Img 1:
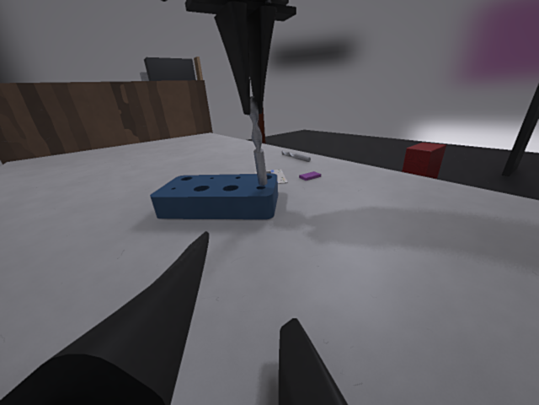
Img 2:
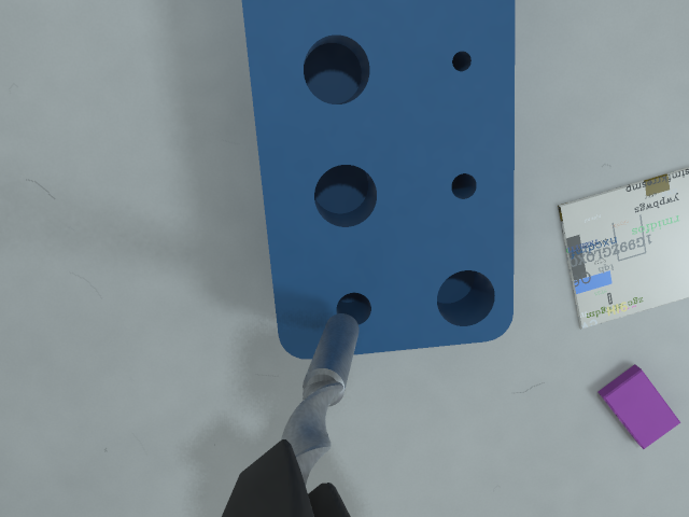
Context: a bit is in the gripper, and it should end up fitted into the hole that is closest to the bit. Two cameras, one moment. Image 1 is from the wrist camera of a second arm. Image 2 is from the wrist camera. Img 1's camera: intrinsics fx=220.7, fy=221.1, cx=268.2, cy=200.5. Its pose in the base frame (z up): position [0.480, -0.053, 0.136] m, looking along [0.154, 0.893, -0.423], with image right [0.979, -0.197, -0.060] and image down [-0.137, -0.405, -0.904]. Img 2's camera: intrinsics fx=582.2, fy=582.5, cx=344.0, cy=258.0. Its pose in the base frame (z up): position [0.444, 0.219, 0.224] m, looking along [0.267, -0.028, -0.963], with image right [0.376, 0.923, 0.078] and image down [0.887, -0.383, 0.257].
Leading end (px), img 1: [262, 183]
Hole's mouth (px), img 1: [260, 187]
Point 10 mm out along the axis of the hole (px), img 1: [260, 180]
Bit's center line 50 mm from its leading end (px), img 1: [257, 145]
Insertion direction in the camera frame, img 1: [0.06, 0.90, 0.42]
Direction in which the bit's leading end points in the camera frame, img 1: [0.10, 0.81, 0.58]
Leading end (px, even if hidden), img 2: [342, 328]
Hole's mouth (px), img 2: [353, 309]
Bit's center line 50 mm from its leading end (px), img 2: [320, 399]
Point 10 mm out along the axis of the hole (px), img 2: [356, 319]
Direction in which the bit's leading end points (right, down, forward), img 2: [0.11, -0.25, 0.96]
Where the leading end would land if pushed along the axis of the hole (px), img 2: [341, 320]
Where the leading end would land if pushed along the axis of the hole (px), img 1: [263, 188]
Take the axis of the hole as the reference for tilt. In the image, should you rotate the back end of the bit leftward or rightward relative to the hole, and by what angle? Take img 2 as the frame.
Rightward, 11°
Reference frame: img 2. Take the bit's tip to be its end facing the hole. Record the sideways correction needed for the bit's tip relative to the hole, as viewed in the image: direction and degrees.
Left, 11°
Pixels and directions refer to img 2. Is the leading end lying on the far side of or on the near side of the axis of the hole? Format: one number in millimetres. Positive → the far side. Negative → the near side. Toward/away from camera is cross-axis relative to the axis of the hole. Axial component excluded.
3.1
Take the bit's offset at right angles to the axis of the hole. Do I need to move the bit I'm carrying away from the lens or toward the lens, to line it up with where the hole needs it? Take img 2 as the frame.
I need to move it toward the lens.
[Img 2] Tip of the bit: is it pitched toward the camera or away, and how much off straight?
Away, 3°
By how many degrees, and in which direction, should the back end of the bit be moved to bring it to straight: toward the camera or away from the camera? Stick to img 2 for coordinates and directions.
3°, away from the camera
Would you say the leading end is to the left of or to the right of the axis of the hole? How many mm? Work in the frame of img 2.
Left, 5.3 mm
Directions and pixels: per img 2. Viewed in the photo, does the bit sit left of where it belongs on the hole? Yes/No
Yes
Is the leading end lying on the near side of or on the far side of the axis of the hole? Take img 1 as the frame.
Near side
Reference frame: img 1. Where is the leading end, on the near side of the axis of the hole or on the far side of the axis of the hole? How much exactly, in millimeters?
Near side, 5.3 mm
